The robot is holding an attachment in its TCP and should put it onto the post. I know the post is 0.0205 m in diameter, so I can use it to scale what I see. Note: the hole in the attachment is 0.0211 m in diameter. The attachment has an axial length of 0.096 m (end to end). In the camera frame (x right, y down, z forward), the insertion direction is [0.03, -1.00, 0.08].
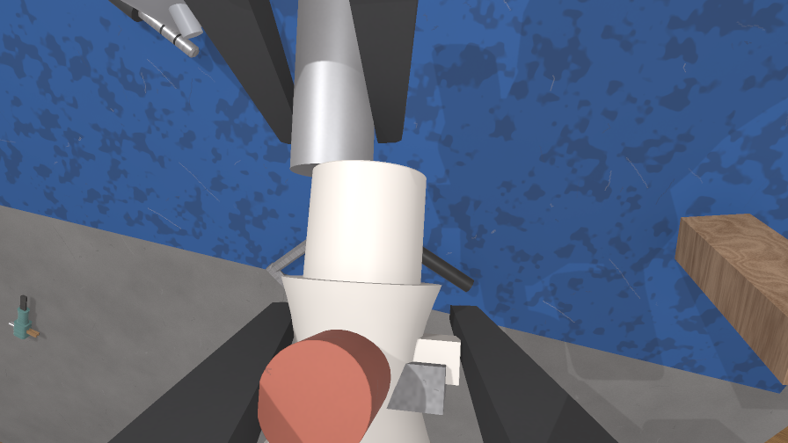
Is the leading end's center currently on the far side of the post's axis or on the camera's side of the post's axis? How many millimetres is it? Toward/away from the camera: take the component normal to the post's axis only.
camera's side, 6.4 mm
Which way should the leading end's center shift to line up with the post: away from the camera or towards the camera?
away
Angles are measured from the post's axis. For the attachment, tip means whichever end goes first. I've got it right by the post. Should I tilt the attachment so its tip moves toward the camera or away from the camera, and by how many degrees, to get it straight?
Tip toward the camera, 3°
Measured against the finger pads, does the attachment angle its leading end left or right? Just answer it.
right
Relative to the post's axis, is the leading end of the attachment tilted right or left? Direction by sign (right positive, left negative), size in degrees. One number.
2
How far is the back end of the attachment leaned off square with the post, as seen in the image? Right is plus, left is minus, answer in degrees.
-2°
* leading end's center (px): (370, 175)
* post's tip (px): (332, 172)
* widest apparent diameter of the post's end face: 83 px
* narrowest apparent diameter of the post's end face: 15 px
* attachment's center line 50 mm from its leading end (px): (354, 394)
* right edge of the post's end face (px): (372, 174)
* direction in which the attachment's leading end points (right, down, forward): [0.06, -0.99, 0.13]
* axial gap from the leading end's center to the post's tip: 1.4 mm
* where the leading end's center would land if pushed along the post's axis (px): (370, 169)
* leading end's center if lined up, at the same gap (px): (331, 177)
